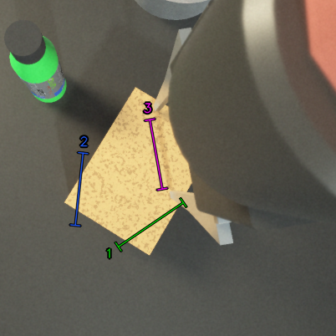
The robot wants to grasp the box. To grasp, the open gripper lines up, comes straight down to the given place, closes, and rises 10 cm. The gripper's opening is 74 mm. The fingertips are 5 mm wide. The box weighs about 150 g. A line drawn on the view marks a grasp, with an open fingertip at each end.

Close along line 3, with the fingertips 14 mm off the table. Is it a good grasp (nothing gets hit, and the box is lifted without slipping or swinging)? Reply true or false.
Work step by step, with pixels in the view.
Open fingertips: [149, 119] and [162, 189]
Way in: a finger hits the box at [153, 107].
Answer: false
